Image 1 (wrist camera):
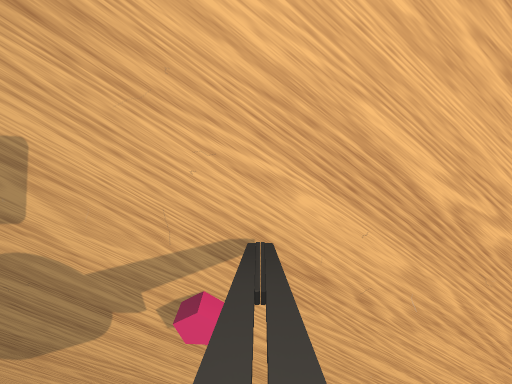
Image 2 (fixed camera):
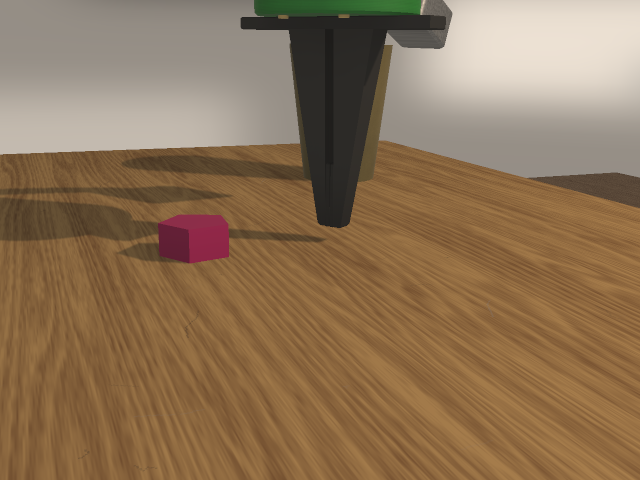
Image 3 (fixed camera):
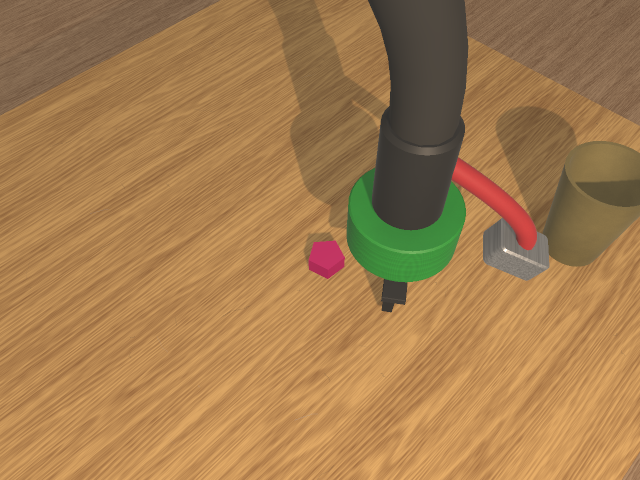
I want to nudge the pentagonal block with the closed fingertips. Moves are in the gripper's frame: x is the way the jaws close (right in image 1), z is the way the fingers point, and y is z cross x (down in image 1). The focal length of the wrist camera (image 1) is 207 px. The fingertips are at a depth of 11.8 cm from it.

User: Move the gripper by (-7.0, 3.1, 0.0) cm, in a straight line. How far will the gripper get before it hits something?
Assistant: All the way

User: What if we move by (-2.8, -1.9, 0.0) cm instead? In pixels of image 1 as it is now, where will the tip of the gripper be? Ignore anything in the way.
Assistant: (207, 218)

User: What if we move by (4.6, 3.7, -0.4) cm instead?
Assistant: (334, 301)

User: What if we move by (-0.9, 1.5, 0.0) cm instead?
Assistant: (244, 267)
